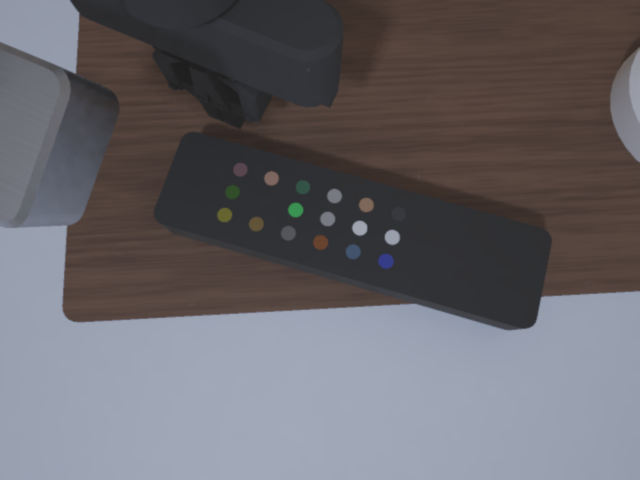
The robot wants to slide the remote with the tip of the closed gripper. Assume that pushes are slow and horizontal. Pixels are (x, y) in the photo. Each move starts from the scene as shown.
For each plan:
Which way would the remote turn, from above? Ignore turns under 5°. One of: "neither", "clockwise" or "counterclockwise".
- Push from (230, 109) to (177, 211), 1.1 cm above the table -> counterclockwise
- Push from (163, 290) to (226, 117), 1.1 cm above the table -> clockwise
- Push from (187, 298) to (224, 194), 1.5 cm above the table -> clockwise
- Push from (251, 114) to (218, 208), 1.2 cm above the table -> counterclockwise
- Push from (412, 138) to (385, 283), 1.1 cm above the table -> clockwise
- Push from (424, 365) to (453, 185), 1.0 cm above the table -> counterclockwise
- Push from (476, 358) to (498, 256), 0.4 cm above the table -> counterclockwise
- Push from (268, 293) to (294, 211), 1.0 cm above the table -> clockwise
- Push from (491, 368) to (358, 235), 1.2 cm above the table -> counterclockwise
